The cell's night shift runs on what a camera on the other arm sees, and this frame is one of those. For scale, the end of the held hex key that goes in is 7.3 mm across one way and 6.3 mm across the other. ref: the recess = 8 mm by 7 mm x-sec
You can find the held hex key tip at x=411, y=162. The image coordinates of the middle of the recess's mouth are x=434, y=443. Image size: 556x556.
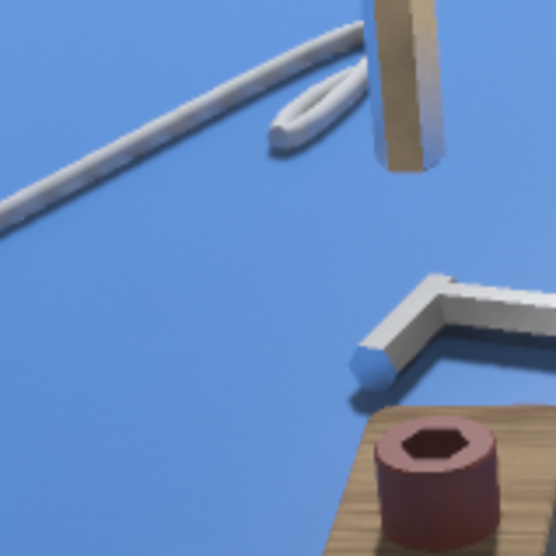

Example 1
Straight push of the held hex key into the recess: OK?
Yes. It's lined up and straight, so slide it straight in.

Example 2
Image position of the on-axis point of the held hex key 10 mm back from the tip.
x=403, y=65

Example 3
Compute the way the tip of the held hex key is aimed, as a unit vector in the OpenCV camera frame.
[0.11, 0.79, 0.61]

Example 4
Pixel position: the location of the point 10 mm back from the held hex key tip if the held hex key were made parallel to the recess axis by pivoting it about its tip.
x=403, y=66

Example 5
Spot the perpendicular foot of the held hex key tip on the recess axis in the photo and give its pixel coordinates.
x=411, y=162

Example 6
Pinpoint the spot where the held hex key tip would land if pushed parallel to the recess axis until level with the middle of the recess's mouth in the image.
x=434, y=444

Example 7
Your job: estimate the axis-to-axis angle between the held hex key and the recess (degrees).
0.4
